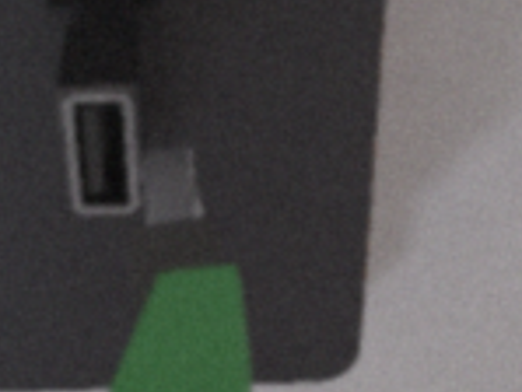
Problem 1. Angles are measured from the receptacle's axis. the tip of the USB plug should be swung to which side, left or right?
right
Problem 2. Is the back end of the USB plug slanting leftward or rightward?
It slants rightward.
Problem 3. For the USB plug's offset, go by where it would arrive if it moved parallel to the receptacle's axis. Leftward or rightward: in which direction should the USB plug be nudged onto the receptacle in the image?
Leftward
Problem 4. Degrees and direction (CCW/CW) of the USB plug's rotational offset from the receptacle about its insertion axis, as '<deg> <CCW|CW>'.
6.6 CCW
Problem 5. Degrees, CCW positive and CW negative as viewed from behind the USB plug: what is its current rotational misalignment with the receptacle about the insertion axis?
6.6°
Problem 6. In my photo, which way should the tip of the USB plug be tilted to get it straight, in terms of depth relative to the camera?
Away from the camera
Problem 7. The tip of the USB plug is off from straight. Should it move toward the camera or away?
away
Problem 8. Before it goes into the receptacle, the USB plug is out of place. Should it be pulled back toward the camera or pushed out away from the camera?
Pushed out
